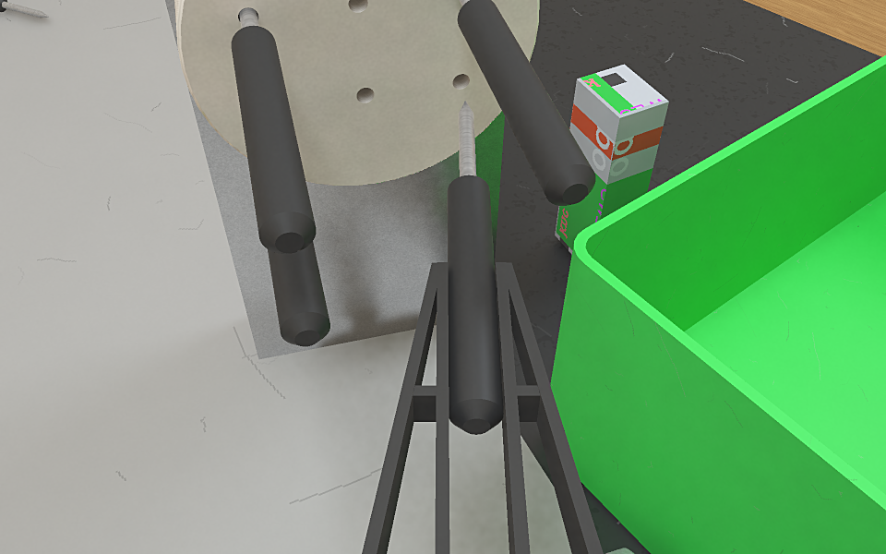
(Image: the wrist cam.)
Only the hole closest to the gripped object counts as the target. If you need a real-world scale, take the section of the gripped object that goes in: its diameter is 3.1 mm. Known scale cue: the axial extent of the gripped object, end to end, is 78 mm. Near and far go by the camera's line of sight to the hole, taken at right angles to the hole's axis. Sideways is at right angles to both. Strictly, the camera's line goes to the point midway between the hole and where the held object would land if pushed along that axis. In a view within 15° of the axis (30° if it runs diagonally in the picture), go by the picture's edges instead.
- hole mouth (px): (461, 81)
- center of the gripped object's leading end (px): (465, 101)
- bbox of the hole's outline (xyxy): [452, 74, 469, 89]
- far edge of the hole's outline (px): (464, 88)
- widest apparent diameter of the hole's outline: 18 px
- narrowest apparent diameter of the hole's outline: 14 px
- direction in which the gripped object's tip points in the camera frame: [0.00, -0.71, 0.70]
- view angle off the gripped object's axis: 33 degrees
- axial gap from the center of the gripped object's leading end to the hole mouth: 5.5 mm
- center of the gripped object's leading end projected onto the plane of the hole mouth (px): (458, 86)
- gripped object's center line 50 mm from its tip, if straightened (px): (547, 278)
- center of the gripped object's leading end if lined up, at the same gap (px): (468, 96)

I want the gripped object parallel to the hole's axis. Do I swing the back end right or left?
right

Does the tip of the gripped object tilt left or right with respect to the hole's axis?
right

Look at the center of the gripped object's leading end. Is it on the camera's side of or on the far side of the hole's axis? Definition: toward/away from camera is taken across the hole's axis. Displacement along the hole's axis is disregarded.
far side

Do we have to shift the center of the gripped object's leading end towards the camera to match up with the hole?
yes

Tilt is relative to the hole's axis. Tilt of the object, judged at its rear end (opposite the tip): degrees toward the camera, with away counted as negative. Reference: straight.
7°
